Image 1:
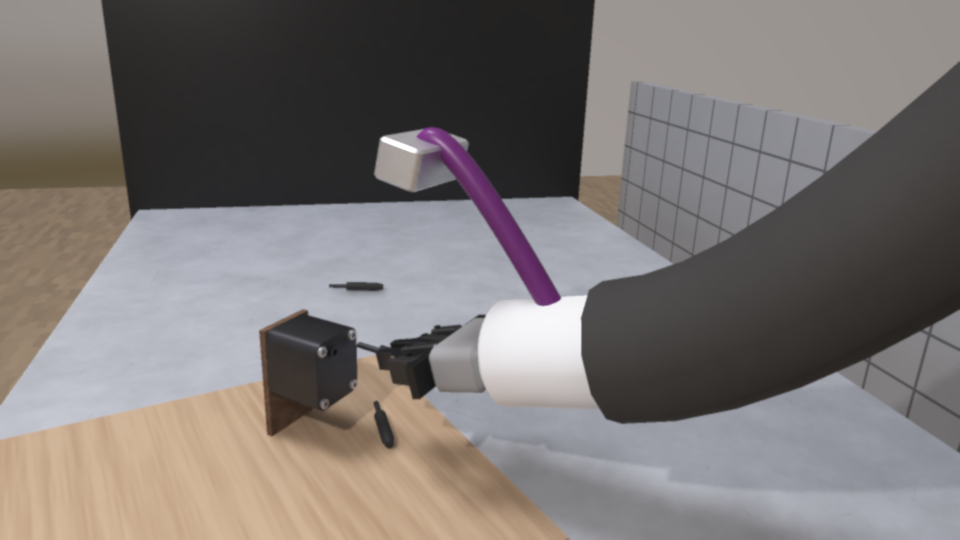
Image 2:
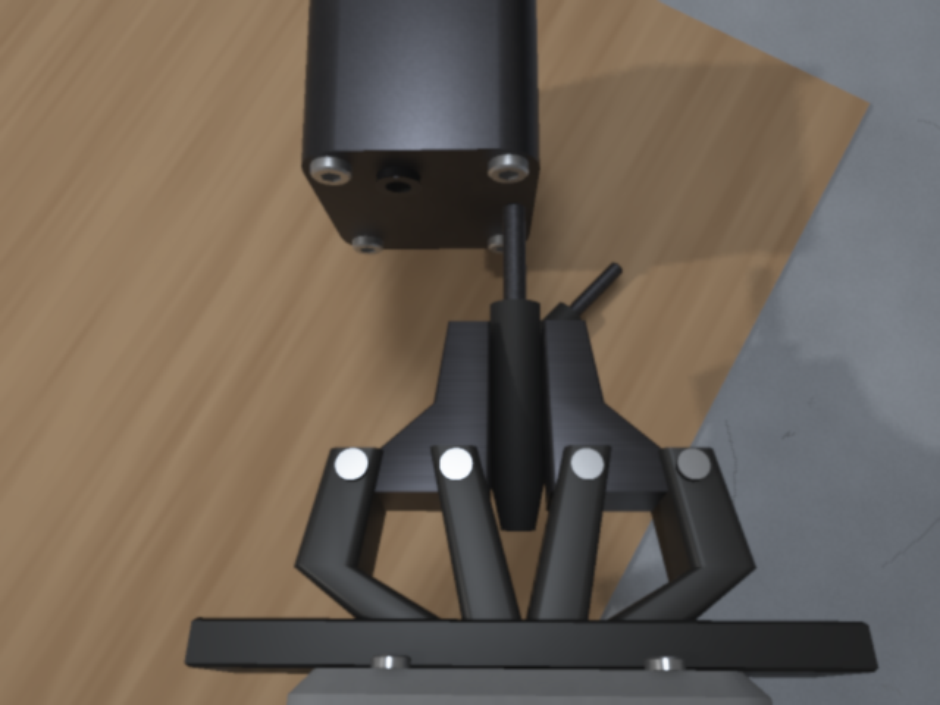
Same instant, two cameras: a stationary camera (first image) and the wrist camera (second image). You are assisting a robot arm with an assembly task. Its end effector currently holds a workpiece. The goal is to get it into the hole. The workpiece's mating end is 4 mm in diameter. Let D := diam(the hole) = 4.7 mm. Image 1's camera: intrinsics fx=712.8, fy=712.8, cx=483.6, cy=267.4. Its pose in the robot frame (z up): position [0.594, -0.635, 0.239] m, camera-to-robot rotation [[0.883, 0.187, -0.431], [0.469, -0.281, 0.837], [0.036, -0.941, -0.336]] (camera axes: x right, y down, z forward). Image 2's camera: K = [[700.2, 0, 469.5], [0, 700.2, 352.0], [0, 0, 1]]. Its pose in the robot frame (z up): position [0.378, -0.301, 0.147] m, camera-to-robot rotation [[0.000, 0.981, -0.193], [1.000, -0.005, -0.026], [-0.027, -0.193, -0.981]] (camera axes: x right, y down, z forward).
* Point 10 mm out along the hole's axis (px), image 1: (347, 356)
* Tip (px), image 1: (358, 344)
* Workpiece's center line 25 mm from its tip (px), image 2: (515, 345)
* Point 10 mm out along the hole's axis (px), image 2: (397, 241)
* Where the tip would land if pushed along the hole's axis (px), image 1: (354, 343)
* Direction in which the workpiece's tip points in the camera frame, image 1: [-0.88, -0.21, 0.42]
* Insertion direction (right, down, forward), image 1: [-0.88, -0.19, 0.43]
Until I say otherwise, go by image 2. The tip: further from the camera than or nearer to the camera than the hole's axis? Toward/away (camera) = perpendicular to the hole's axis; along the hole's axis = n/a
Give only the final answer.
Further
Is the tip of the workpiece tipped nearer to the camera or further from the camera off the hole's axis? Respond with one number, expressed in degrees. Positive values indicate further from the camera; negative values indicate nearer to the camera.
-1
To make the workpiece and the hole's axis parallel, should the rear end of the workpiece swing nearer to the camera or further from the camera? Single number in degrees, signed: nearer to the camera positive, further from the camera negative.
1
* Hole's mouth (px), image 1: (335, 352)
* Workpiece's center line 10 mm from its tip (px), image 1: (370, 348)
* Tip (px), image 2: (513, 205)
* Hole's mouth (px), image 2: (398, 186)
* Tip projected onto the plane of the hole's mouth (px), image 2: (513, 190)
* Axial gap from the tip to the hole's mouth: 3 mm
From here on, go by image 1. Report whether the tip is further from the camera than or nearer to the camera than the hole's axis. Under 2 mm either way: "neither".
Further
